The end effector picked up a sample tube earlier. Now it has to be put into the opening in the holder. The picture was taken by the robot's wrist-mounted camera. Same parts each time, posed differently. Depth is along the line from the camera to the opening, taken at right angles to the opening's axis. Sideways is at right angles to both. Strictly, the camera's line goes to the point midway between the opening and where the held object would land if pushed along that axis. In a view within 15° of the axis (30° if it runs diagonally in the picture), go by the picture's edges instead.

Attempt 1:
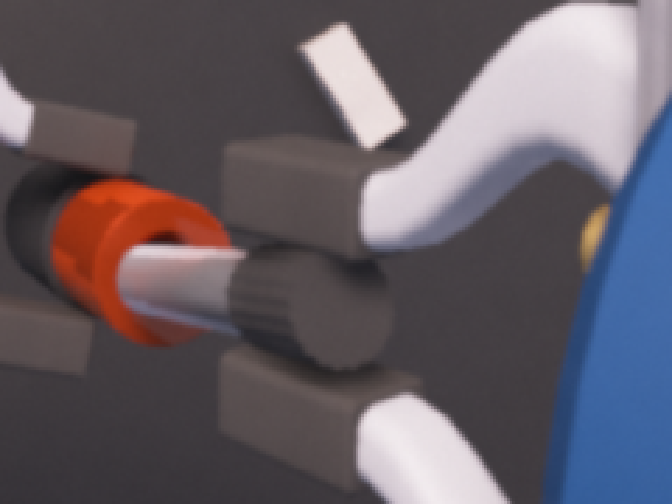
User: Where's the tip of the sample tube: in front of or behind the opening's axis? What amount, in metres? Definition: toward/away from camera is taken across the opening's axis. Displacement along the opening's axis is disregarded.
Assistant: In front, 0.0036 m
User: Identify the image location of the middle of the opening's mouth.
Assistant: (166, 272)
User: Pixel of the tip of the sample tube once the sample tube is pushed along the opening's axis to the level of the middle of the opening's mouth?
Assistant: (138, 275)

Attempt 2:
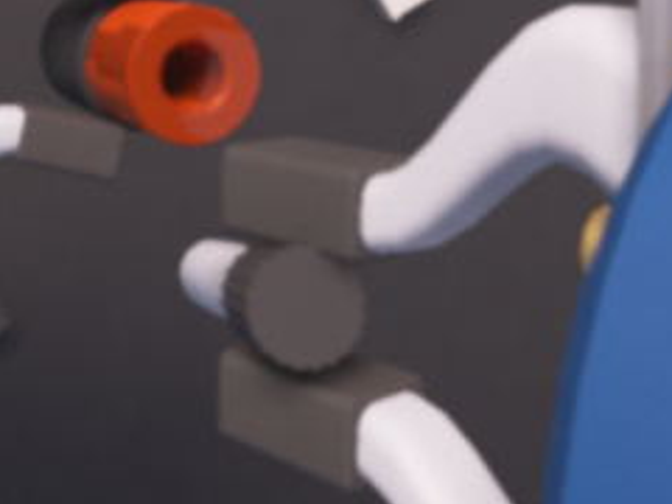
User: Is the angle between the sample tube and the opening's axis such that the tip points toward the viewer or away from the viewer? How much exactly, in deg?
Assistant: Away, 15°
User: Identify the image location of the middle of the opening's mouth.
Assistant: (195, 76)
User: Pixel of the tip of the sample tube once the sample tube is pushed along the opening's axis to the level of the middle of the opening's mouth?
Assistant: (184, 253)

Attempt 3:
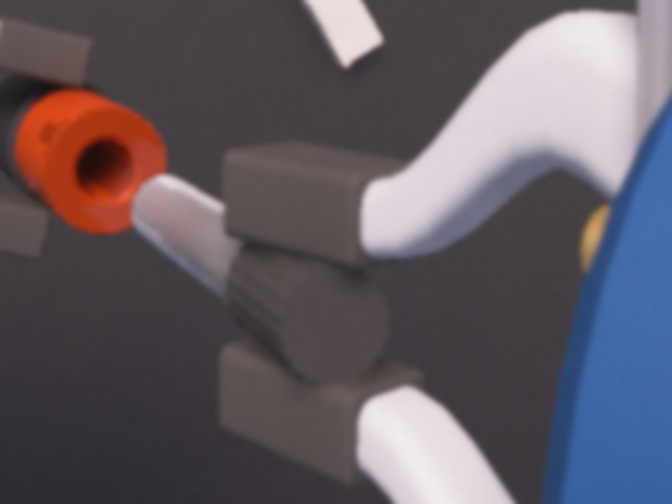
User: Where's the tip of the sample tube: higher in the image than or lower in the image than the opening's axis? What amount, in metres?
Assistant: 0.0000 m
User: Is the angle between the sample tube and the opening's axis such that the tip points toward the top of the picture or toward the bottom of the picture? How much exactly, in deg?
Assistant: 0°
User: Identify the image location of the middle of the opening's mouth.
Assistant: (106, 171)
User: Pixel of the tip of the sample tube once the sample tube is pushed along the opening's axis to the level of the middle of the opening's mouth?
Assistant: (106, 171)

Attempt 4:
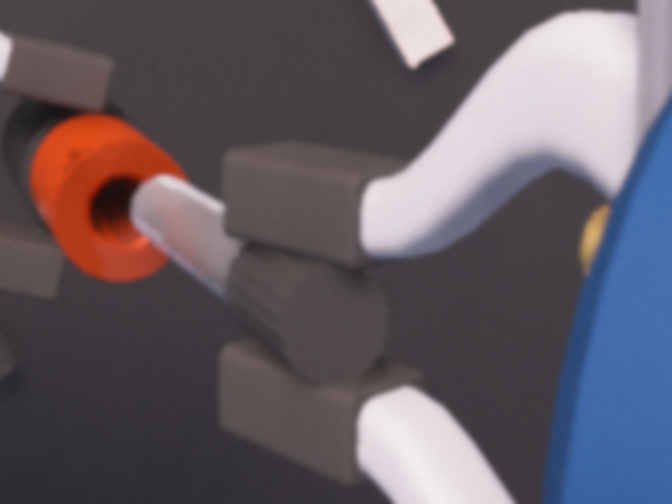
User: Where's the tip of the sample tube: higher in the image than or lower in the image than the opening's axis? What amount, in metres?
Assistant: Higher, 0.0028 m
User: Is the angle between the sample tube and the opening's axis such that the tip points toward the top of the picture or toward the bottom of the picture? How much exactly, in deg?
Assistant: Down, 1°
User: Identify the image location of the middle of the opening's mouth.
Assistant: (123, 212)
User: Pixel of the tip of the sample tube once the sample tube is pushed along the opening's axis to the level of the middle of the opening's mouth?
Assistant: (145, 192)

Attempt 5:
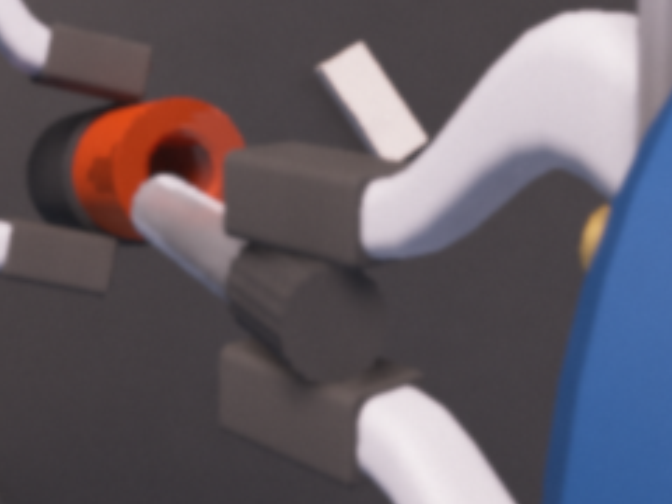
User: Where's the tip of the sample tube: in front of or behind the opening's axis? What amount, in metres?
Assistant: In front, 0.0052 m
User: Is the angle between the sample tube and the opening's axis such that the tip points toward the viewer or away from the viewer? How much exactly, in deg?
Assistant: 0°
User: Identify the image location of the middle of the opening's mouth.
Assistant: (183, 170)
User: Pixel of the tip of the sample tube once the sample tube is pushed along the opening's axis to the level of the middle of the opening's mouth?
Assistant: (150, 207)

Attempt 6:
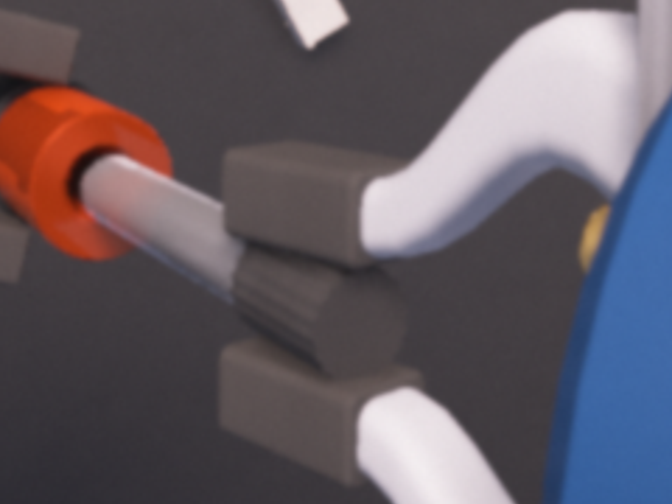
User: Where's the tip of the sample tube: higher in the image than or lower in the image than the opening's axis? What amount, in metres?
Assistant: Higher, 0.0002 m
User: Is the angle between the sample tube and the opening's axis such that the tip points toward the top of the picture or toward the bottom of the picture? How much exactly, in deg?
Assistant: Up, 3°
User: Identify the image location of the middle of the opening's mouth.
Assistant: (103, 186)
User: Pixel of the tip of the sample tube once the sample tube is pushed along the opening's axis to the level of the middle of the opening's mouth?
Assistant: (103, 184)

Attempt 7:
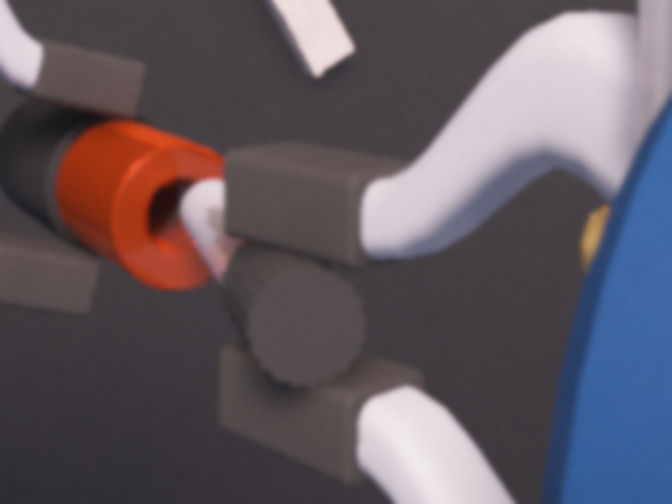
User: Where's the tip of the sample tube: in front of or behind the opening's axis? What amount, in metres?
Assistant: Behind, 0.0019 m
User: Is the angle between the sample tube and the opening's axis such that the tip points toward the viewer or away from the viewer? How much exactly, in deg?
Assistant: Away, 16°
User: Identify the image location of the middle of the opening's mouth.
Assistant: (181, 217)
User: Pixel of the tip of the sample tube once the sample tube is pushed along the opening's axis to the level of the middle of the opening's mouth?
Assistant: (199, 206)

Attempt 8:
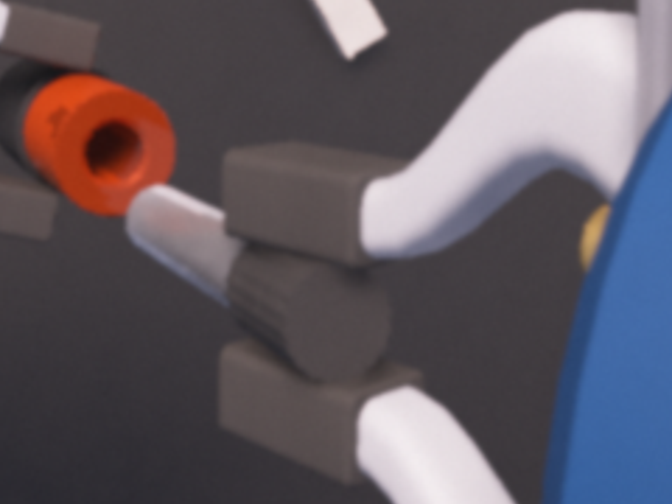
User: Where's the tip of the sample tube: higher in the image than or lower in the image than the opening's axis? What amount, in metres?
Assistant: Lower, 0.0041 m
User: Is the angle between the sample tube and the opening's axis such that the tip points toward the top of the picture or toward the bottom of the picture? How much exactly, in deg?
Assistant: Down, 2°
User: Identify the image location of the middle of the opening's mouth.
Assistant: (115, 153)
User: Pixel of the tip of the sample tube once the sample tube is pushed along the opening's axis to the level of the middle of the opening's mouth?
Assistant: (100, 178)
